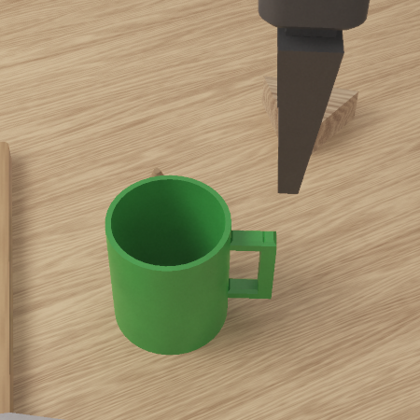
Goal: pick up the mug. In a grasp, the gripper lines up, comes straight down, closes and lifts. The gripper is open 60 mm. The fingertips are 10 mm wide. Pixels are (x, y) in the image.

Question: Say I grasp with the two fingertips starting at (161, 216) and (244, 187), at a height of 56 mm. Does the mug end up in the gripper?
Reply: No
